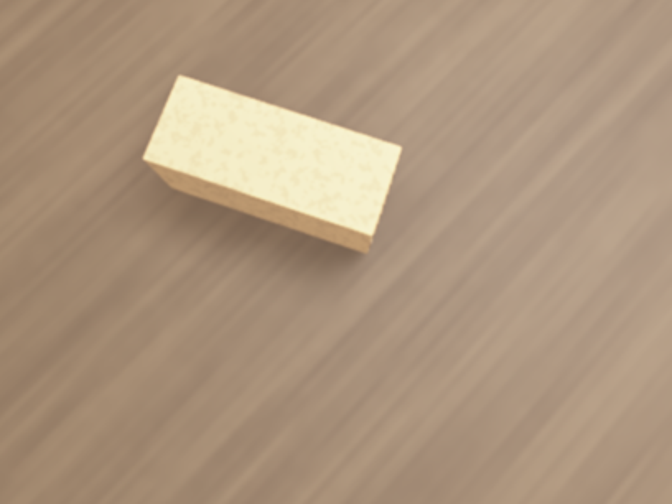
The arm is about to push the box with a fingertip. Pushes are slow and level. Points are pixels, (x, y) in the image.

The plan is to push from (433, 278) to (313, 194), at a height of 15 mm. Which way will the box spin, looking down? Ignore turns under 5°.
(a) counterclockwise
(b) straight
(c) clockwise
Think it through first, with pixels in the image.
In the image, it goes mostly left.
The center of mass is at (277, 169).
The push's line passes through the center of mass.
Pushing left, through the center of mass, slides it with almost no turn.
Answer: b
